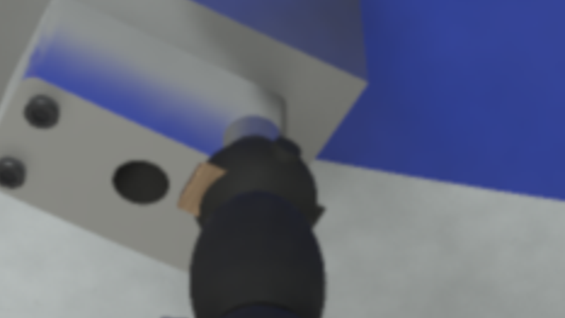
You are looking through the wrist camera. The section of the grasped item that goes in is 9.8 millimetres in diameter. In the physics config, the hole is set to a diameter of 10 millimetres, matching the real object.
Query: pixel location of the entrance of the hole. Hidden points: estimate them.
(140, 182)
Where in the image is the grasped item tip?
(252, 139)
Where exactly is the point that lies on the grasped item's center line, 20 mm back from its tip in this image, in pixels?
(254, 207)
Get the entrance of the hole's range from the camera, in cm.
19.9 cm
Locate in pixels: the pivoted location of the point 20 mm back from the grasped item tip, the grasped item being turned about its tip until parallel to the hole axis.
(248, 218)
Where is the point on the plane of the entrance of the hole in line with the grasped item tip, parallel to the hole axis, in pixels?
(252, 133)
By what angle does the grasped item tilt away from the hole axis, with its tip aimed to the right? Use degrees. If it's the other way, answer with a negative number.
-2.1
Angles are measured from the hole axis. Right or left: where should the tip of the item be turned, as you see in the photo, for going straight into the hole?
right
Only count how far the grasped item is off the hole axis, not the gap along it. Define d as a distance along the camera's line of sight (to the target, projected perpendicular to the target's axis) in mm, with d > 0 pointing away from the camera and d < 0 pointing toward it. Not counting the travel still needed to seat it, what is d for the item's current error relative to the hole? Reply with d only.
-13.3
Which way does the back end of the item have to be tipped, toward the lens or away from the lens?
Away from the lens
